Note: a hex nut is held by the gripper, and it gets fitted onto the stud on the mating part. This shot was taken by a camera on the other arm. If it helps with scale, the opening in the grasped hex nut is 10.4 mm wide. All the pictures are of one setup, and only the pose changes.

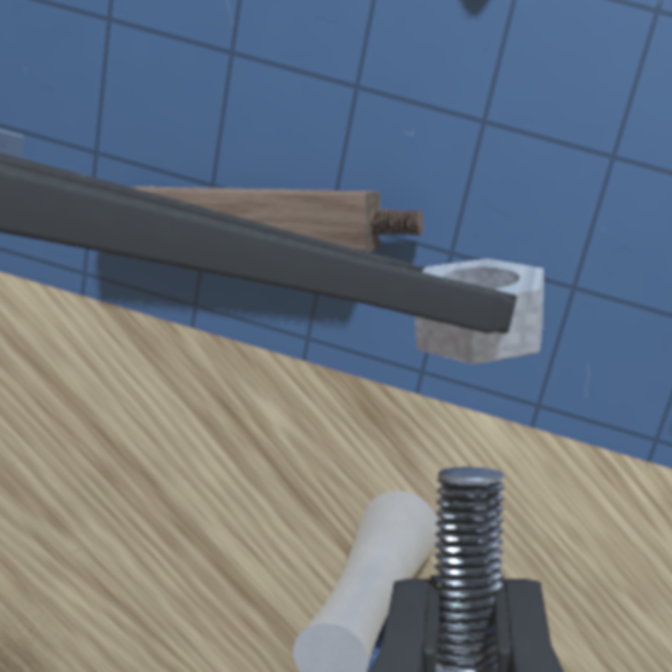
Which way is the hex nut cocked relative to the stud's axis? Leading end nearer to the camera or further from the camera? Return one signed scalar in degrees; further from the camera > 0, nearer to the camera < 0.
19

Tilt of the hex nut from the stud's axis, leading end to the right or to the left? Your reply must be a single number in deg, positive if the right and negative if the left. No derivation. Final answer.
2

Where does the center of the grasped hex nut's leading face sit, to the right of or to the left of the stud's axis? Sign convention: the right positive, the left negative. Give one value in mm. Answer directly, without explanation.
1.0
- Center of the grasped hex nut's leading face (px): (481, 339)

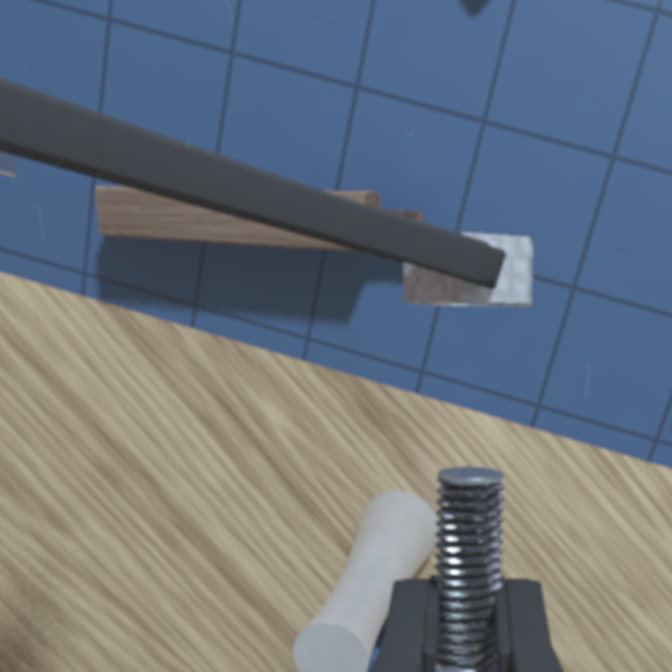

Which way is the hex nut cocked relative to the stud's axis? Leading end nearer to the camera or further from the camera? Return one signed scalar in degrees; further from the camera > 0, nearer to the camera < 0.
0

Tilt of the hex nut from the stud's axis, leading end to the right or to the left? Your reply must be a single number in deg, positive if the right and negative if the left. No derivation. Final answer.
0

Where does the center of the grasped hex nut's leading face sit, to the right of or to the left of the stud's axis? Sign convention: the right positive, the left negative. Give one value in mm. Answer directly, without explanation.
-0.8
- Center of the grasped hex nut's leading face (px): (469, 305)

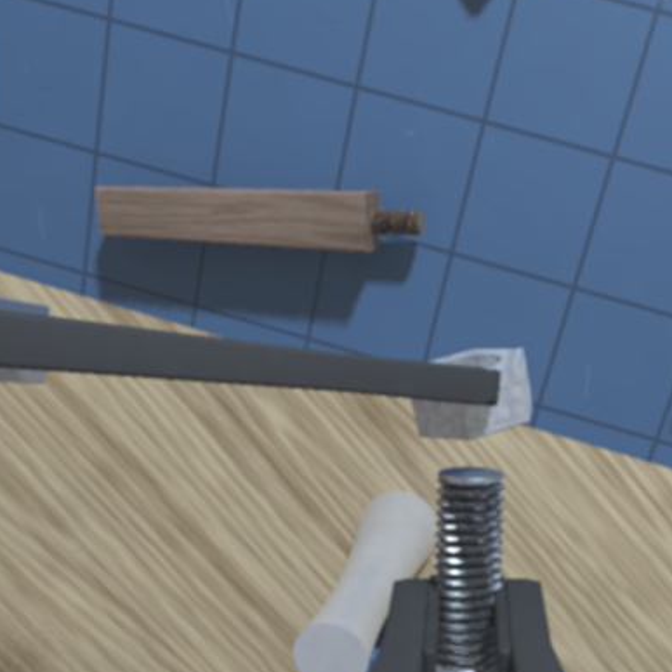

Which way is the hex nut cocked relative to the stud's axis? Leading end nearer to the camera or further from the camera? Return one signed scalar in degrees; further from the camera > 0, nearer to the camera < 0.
11

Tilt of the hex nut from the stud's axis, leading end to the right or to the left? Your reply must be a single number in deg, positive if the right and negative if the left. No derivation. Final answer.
12

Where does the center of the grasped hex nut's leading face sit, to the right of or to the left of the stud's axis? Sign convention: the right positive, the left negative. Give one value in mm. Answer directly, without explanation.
0.7
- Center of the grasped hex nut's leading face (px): (477, 420)

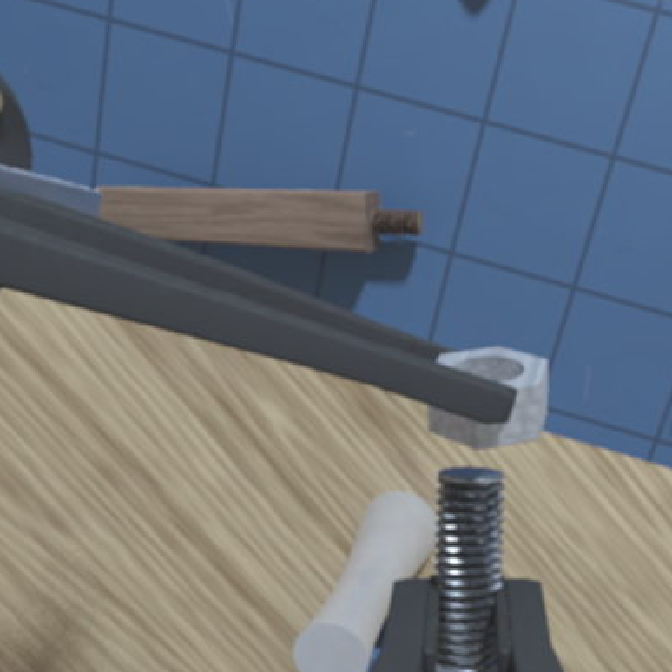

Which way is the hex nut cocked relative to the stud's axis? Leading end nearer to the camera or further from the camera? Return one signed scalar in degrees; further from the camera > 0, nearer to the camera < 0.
18

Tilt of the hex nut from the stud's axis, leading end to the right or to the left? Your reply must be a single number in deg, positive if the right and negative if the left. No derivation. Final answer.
2

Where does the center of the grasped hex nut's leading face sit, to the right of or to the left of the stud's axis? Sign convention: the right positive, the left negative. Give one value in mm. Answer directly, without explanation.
2.4
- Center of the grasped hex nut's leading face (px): (489, 422)

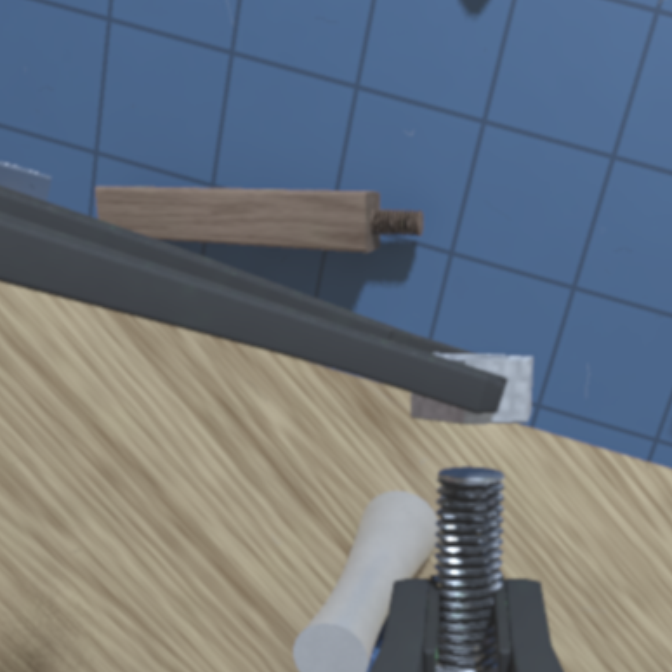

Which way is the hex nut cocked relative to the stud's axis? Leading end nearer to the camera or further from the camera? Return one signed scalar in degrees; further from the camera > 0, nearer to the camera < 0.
0

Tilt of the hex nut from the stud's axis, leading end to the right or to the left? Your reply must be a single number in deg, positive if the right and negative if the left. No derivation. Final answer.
0

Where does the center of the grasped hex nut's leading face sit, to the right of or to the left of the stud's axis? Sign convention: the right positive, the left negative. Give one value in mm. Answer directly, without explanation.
0.0
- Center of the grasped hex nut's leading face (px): (472, 416)

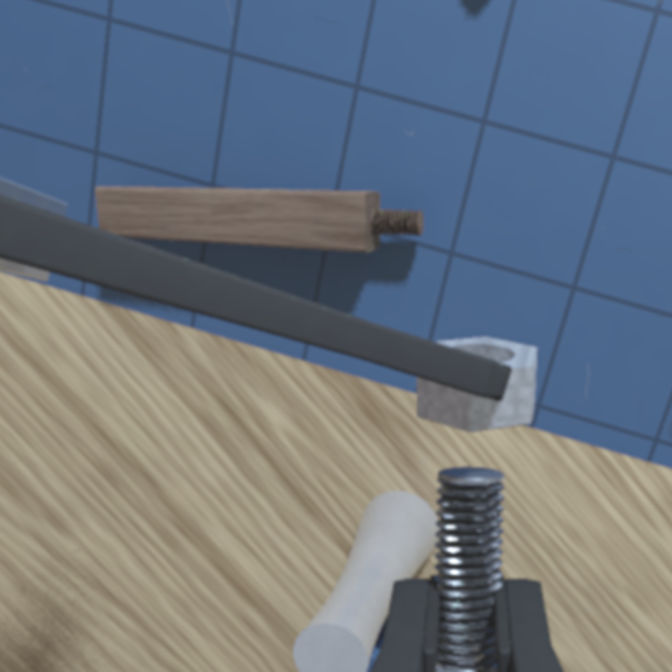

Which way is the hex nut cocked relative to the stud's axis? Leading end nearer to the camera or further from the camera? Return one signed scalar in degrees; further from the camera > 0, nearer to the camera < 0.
14

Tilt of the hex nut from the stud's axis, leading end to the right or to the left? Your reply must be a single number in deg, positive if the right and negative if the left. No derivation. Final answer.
1

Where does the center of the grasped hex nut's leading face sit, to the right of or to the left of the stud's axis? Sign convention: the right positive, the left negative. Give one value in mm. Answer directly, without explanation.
0.7
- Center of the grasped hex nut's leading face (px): (477, 410)

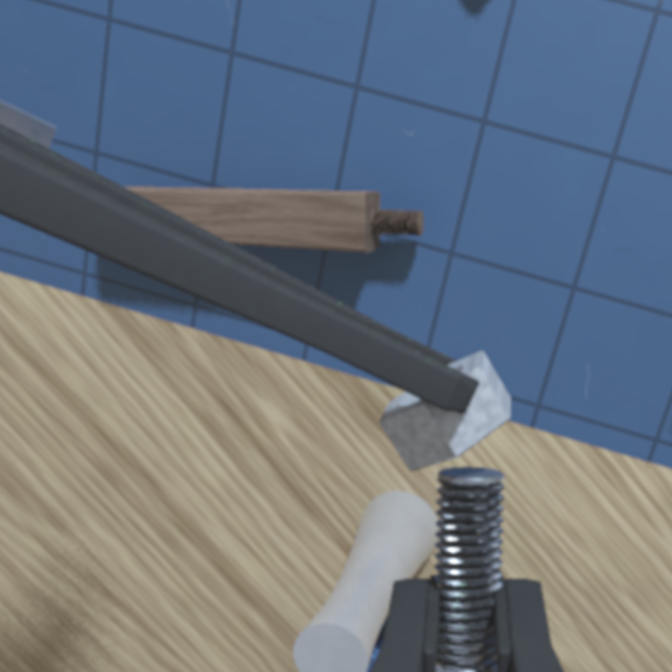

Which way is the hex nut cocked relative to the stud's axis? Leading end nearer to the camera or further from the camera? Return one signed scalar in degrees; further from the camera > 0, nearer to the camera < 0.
9

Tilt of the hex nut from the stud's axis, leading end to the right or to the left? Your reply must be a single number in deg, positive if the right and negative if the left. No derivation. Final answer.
32

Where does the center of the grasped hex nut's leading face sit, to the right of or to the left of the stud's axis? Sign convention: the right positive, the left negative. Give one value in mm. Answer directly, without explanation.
-1.3
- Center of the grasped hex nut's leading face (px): (462, 435)

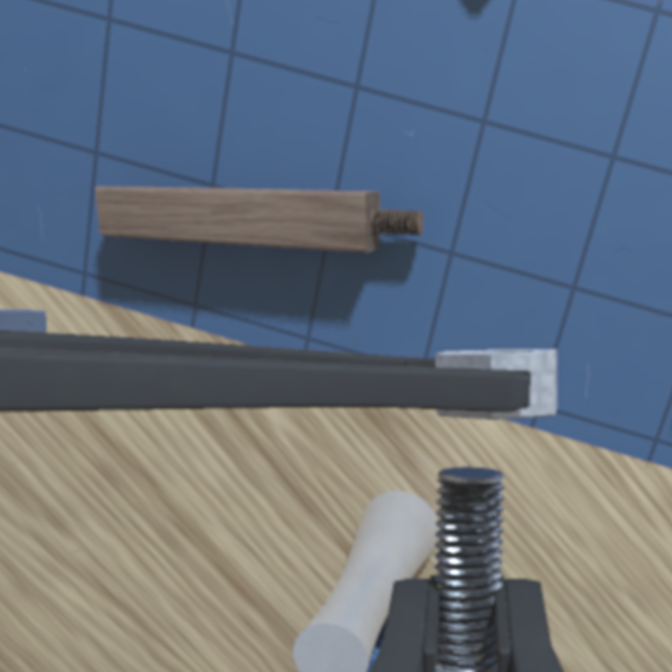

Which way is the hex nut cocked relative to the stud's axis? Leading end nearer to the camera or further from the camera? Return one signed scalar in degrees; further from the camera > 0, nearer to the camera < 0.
0

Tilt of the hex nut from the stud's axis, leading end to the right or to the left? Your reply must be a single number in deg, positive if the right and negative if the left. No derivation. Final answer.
3

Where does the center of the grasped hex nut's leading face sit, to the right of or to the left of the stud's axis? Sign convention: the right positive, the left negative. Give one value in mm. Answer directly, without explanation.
3.7
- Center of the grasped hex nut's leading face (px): (498, 412)
